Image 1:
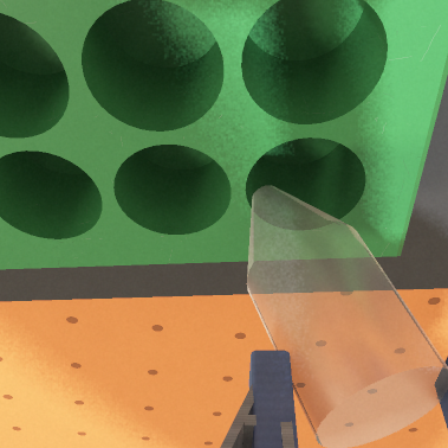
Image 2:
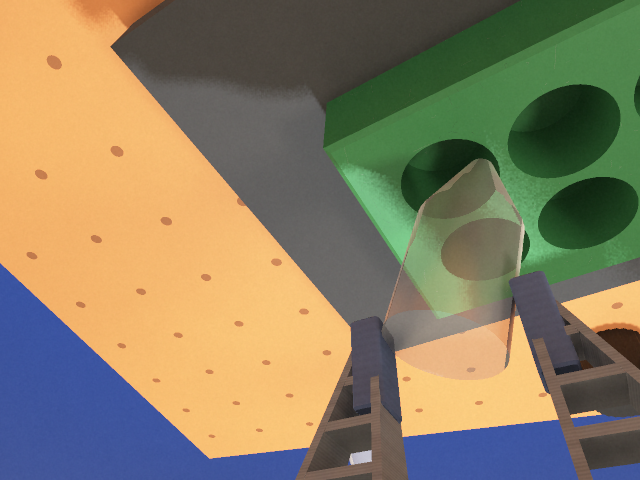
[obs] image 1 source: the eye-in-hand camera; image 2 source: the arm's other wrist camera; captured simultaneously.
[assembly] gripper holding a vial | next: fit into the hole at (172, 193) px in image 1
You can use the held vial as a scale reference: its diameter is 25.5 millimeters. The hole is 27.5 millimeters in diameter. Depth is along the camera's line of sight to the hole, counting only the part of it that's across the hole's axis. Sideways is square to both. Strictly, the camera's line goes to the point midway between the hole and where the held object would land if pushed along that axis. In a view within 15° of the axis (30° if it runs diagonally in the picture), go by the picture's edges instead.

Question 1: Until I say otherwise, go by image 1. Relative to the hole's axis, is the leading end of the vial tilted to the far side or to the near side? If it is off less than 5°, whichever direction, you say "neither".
neither

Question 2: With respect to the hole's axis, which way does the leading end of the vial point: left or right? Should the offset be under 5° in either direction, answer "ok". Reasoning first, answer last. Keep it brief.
Leading end at (264, 196)
50 mm back along its center line: (365, 375)
If it were straight, that would be at (276, 385)
The difference has a component of 90.6 px right
At about 5.64 px/mm, that's 90.6 / 5.64 = 16.1 mm
Its rear end leans asin(16.1 / 50) = 19° that way, so its leading end points left
Answer: Left

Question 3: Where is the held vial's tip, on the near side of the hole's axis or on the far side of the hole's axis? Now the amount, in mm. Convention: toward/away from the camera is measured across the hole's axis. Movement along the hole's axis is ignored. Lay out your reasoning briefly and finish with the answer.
Image 1: leading end at (264, 196), hole at (172, 193)
Image 2: leading end at (481, 167), hole at (562, 134)
Let g be the gap along the axis, d the offset away from image 1's camera, and s the offset to the right in image 1
s ≈ 21.5 mm
In image 1 it looks -1.6 mm out along the axis: 0.66 g + 0.75 d - 0.09 s = -1.6
In image 2 it looks -3.4 mm out along the axis: 0.6 g - 0.77 d - 0.21 s = -3.4
Solving: g = 1.1 mm, d = -0.6 mm
Answer: 0.6 mm to the near side

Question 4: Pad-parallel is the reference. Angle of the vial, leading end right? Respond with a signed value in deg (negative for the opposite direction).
-19
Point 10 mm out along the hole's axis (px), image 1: (169, 222)
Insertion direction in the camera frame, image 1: [0.02, -0.76, 0.65]
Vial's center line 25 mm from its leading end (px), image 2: (467, 233)
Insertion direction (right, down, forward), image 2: [0.05, -0.67, 0.74]
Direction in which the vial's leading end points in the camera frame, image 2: [0.34, -0.73, 0.60]
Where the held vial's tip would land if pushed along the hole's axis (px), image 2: (480, 165)
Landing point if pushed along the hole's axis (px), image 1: (264, 192)
